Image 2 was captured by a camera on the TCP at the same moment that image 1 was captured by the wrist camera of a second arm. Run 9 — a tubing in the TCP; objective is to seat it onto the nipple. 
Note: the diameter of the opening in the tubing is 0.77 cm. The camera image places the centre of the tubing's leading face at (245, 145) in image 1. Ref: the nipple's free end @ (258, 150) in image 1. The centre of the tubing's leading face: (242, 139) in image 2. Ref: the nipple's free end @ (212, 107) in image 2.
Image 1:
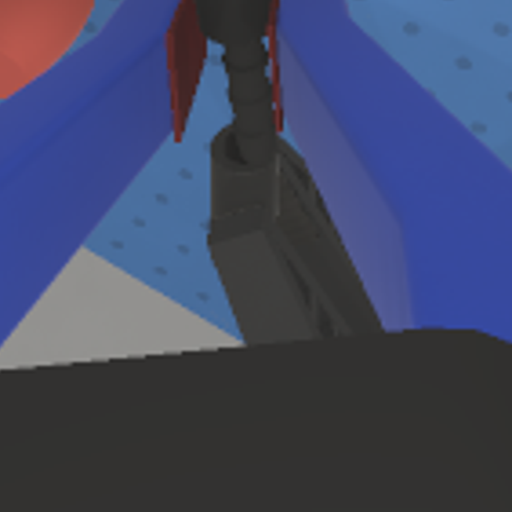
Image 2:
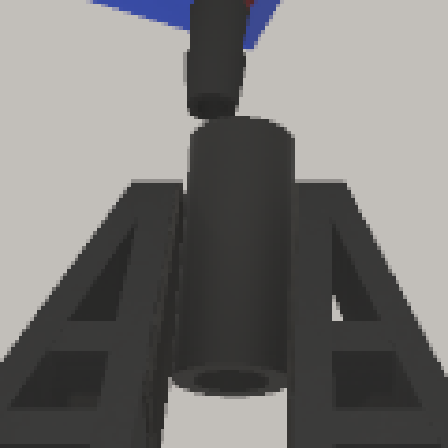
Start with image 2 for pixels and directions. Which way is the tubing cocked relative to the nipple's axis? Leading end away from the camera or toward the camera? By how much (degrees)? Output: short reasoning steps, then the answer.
Leading end at (242, 139)
20 mm back along its center line: (234, 317)
If it were straight, that would be at (233, 308)
The difference has a component of 10.6 px away from the camera
At about 4.39 px/mm, that's 10.6 / 4.39 = 2.4 mm
Its rear end leans asin(2.4 / 20) = 7° that way, so its leading end points toward the camera
=> Toward, 7°
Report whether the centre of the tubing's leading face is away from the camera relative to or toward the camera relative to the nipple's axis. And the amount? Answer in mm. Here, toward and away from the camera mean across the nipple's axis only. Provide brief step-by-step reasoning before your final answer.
Image 2: leading end at (242, 139), nipple at (212, 107)
Image 1: leading end at (245, 145), nipple at (258, 150)
Let g be the gap along the axis, d the offset away from image 2's camera, and s the offset to the right in image 2
s ≈ 3.7 mm
In image 2 it looks 3.3 mm out along the axis: 0.82 g + 0.57 d - 0.01 s = 3.3
In image 1 it looks -2.1 mm across the axis (right is positive): -1.0 d + 0.04 s = -2.1
Solving: g = 2.5 mm, d = 2.2 mm
=> Away, 2.2 mm
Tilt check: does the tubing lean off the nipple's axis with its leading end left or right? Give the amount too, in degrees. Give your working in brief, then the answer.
Leading end at (242, 139)
20 mm back along its center line: (234, 317)
If it were straight, that would be at (233, 308)
The difference has a component of 1.9 px right
At about 9.88 px/mm, that's 1.9 / 9.88 = 0.2 mm
Its rear end leans asin(0.2 / 20) = 1° that way, so its leading end points left
=> Left, 1°
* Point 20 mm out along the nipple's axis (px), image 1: (269, 230)
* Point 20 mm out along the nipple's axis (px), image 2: (198, 273)
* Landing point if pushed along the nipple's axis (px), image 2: (243, 120)
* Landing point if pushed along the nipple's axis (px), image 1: (243, 135)
